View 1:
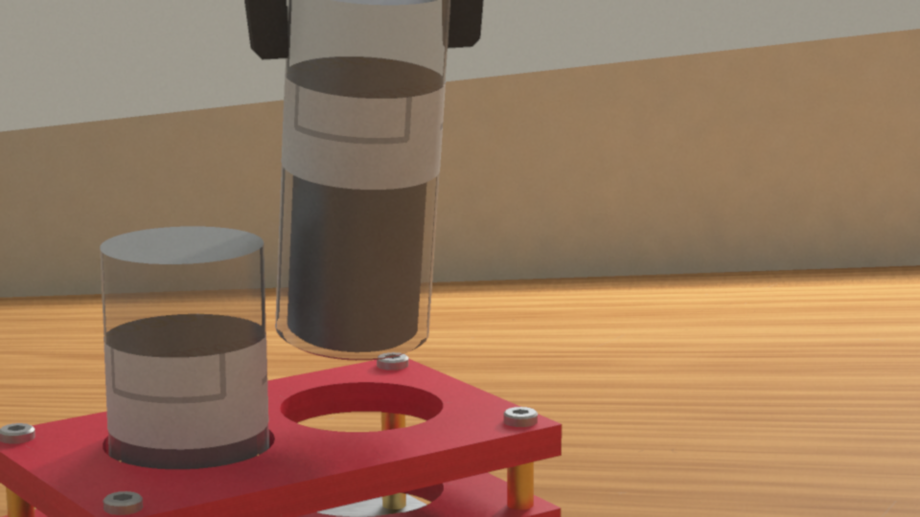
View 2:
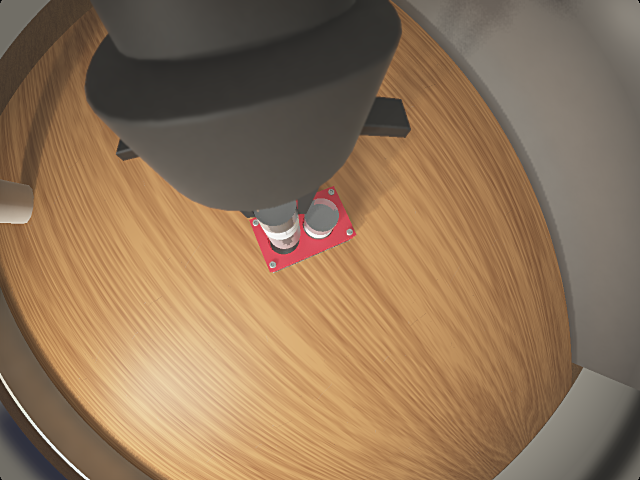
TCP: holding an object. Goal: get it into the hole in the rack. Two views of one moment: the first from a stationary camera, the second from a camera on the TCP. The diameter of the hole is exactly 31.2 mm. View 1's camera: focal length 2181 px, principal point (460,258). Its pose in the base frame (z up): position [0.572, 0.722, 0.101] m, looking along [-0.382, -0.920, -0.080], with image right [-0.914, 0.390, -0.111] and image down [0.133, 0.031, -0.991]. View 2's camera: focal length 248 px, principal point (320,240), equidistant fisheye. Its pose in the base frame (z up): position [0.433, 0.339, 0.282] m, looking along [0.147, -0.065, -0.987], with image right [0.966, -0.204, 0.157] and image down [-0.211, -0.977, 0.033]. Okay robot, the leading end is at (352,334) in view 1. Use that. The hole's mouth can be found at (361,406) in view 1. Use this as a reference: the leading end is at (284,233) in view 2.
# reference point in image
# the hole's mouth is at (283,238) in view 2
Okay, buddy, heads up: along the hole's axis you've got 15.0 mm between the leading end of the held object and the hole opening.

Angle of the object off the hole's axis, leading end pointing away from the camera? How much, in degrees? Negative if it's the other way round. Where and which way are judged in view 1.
+6
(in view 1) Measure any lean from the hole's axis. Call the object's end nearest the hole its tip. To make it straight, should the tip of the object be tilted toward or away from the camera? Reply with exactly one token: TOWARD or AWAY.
TOWARD
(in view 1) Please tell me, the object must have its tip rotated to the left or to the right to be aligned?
To the right.
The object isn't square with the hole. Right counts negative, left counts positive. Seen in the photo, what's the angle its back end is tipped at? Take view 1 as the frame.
-4°
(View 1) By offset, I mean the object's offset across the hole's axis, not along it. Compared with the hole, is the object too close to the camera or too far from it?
Too close
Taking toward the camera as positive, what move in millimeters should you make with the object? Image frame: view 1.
-2 mm
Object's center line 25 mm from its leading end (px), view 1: (358,208)
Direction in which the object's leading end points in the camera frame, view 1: [-0.06, 0.94, 0.33]
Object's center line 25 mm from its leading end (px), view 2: (281,225)
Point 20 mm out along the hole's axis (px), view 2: (282,235)
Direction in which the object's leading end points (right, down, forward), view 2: [-0.03, 0.25, 0.97]
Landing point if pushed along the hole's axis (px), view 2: (285,236)
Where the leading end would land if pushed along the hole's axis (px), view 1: (353,410)
